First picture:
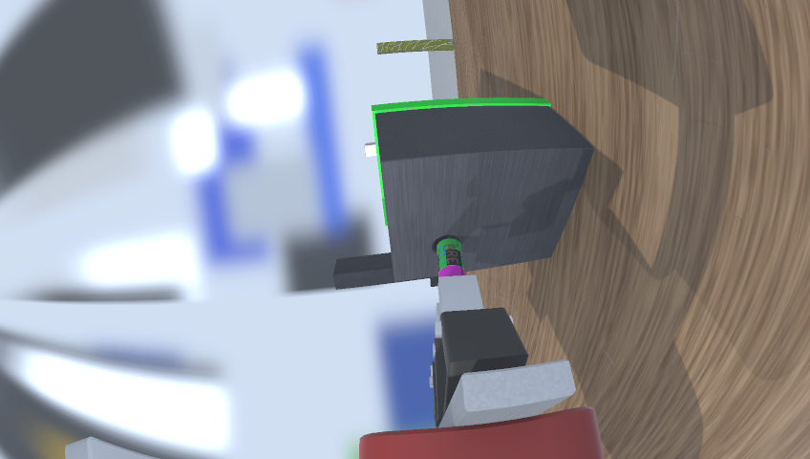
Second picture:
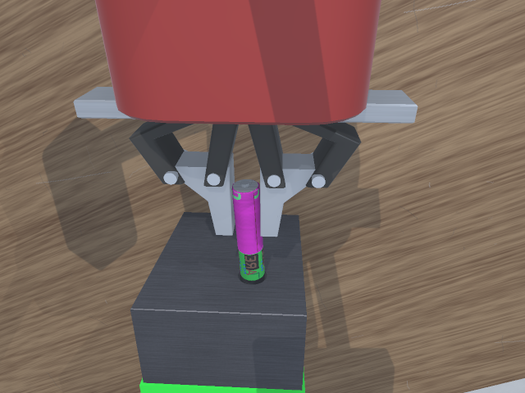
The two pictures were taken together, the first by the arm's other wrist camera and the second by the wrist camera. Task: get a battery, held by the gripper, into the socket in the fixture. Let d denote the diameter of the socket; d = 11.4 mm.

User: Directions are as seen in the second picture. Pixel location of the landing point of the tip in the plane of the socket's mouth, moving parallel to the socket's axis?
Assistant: [252, 274]
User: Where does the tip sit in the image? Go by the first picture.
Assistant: [448, 246]
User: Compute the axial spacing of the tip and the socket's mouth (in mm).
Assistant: 0.9
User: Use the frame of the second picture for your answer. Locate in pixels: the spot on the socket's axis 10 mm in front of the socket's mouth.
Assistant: [252, 255]
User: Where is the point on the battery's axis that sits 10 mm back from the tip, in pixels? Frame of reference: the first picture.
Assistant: [450, 264]
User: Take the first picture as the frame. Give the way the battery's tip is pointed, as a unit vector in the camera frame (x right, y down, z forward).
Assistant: [0.02, -0.69, 0.73]
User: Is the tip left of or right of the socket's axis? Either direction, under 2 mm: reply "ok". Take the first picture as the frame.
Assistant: ok
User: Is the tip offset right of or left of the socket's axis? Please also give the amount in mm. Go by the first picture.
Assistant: 1.0 mm right
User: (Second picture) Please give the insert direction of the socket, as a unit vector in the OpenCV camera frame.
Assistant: [0.00, 0.91, 0.41]
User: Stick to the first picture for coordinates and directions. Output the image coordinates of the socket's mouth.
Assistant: [446, 245]
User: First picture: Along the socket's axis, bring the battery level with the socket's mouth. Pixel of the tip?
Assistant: [448, 244]
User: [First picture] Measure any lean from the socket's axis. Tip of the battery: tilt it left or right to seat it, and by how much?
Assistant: Left by 8°
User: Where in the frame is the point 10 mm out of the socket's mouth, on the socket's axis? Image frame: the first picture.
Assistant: [451, 263]
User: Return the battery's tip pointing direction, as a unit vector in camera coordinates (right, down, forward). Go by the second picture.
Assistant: [0.05, 0.84, 0.53]
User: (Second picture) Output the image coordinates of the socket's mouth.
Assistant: [252, 275]
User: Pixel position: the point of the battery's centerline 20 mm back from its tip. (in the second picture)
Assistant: [249, 236]
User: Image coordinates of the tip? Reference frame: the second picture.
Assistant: [252, 272]
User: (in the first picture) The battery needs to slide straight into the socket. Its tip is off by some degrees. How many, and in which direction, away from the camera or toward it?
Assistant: 4 degrees, away from the camera.
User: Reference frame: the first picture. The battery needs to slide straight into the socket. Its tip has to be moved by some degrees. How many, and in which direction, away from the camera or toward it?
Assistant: 4 degrees, toward the camera.
